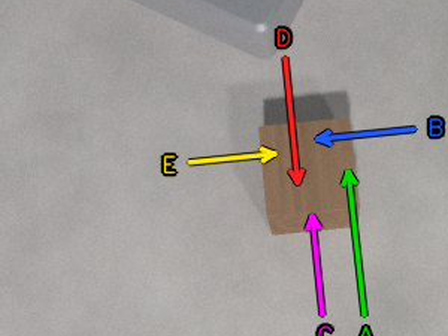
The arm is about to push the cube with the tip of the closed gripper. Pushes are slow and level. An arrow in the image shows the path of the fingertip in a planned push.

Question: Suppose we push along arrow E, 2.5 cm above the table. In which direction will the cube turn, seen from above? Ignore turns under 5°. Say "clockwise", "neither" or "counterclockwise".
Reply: clockwise
